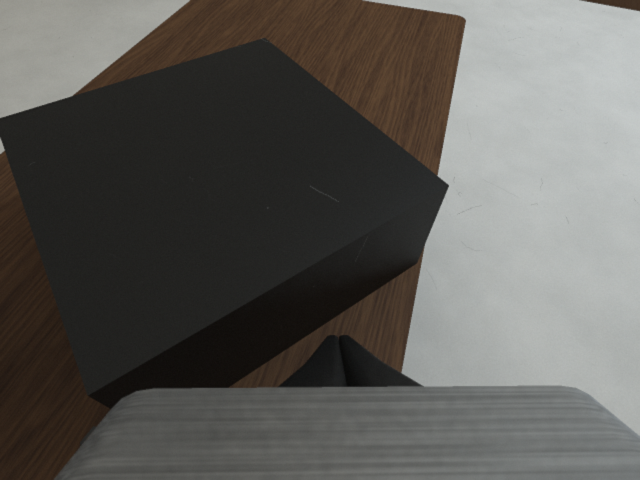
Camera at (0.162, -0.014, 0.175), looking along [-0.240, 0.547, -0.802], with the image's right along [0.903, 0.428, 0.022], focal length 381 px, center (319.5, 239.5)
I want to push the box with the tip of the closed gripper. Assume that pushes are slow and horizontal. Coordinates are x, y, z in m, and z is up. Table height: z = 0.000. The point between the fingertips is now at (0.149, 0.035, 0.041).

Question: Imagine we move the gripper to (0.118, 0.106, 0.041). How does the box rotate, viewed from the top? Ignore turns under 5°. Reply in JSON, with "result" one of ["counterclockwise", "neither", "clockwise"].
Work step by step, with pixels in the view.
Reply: The push goes from (337, 350) to (336, 192).
In the view, it goes mostly up.
The center of mass is at (221, 196). Projected to the push's height, it's at (217, 181).
The push's line passes right of the center of mass.
Pushing up, right of the center of mass, turns it counterclockwise.
Answer: {"result": "counterclockwise"}
